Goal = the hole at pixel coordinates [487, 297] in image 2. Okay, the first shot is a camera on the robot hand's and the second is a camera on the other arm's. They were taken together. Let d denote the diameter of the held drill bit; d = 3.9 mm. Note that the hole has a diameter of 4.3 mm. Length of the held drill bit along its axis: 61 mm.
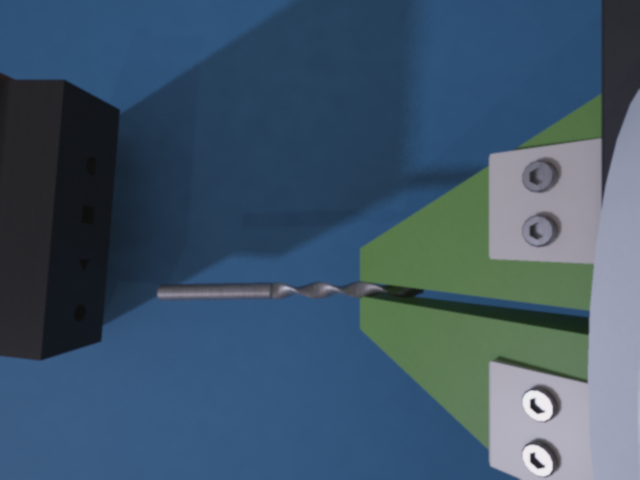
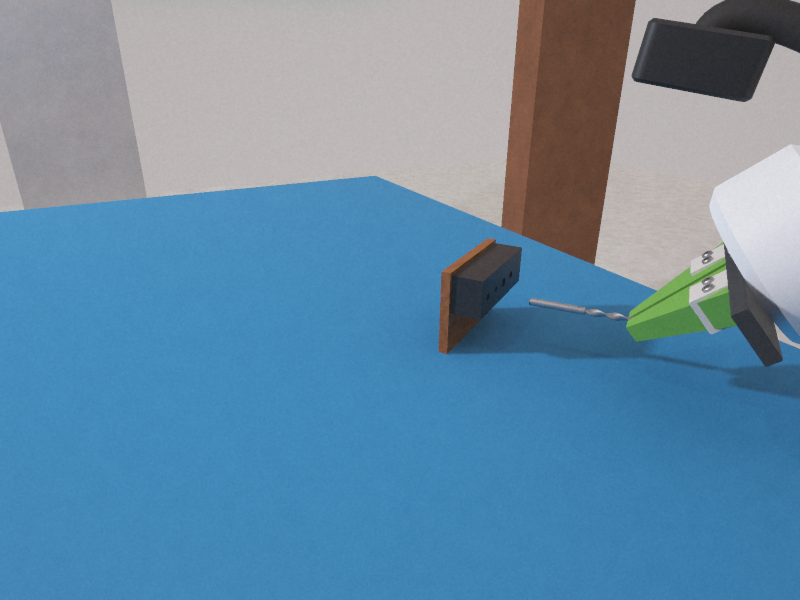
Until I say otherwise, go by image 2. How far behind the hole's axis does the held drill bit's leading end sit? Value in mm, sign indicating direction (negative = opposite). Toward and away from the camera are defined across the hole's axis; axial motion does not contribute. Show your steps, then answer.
Image 2: leading end at [529, 301], hole at [487, 297]
Image 1: leading end at [160, 292], hole at [80, 313]
Let g be the gap along the axis, d the offset away from image 2's camera, and s the offset downward in image 2
s ≈ -2.3 mm
In image 2 it looks 21.2 mm out along the axis: 0.95 g + 0.3 d = 21.2
In image 1 it looks -6.6 mm across the axis (down is positive): -0.98 d + 0.22 s = -6.6
Solving: g = 20.4 mm, d = 6.2 mm
Answer: 6.2
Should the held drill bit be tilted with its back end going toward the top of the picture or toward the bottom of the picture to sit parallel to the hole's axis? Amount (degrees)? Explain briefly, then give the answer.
Leading end at [529, 301]
30 mm back along its center line: [590, 312]
If it were straight, that would be at [589, 313]
The difference has a component of 1.5 px toward the top of the picture
At about 2.04 px/mm, that's 1.5 / 2.04 = 0.7 mm
Its back end leans asin(0.7 / 30) = 1° that way, so its leading end points toward the bottom of the picture
Answer: 1° down
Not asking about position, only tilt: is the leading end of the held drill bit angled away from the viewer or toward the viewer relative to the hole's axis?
Toward
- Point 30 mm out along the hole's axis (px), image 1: [195, 324]
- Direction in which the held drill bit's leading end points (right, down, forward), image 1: [-0.99, 0.03, 0.14]
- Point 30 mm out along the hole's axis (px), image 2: [545, 309]
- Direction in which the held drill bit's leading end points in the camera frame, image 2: [-0.92, -0.18, 0.35]
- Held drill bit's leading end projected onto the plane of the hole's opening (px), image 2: [492, 293]
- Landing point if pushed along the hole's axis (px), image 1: [83, 285]
